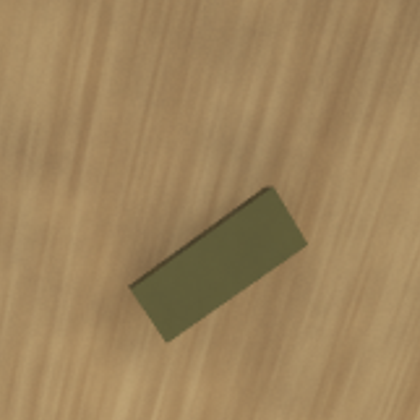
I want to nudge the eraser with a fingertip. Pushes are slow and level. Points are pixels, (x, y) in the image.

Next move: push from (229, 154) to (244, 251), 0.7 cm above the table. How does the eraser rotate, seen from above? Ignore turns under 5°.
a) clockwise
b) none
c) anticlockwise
a
